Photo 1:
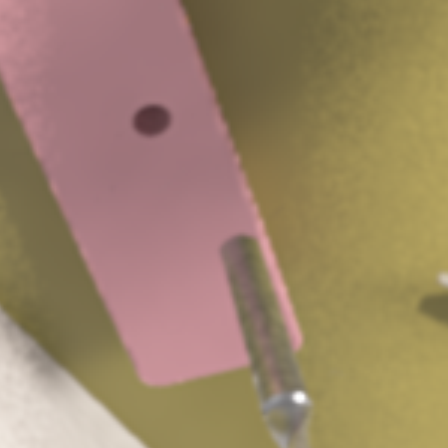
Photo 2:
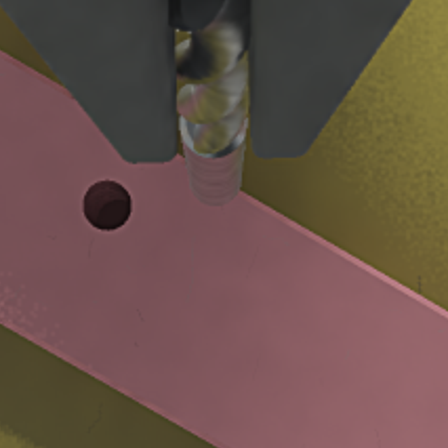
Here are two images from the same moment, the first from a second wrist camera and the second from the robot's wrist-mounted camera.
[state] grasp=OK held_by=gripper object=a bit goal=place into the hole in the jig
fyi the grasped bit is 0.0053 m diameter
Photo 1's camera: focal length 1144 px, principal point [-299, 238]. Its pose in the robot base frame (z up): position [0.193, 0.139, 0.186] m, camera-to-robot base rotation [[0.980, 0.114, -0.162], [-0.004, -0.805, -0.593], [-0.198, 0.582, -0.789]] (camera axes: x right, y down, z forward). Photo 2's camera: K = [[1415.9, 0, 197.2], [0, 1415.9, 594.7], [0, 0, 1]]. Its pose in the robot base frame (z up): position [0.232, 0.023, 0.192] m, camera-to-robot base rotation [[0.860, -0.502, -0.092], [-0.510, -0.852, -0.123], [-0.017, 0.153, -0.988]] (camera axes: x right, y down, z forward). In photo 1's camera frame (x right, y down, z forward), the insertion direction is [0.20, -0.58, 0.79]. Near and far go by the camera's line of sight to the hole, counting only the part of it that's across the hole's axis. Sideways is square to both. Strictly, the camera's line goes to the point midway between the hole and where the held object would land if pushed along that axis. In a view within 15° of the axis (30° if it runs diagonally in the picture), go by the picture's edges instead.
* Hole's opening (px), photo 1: [151, 120]
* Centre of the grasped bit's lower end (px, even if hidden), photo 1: [239, 247]
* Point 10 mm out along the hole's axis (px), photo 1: [159, 154]
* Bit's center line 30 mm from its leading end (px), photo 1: [282, 393]
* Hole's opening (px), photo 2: [107, 205]
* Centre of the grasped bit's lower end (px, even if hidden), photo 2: [215, 180]
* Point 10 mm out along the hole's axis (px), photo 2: [100, 194]
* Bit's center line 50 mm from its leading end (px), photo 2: [211, 78]
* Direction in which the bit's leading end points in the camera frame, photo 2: [0.02, -0.15, 0.99]
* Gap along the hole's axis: 22.5 mm
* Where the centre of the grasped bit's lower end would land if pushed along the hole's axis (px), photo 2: [216, 206]
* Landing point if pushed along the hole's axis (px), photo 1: [214, 163]

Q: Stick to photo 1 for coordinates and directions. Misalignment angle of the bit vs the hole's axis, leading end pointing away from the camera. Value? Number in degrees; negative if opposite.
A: 0

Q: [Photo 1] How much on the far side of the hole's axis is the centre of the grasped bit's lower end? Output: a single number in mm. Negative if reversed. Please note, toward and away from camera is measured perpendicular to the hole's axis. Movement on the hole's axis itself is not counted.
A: 10.6

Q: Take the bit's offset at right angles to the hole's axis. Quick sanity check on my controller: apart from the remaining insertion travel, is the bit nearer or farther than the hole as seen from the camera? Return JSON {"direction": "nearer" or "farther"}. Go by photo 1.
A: {"direction": "farther"}
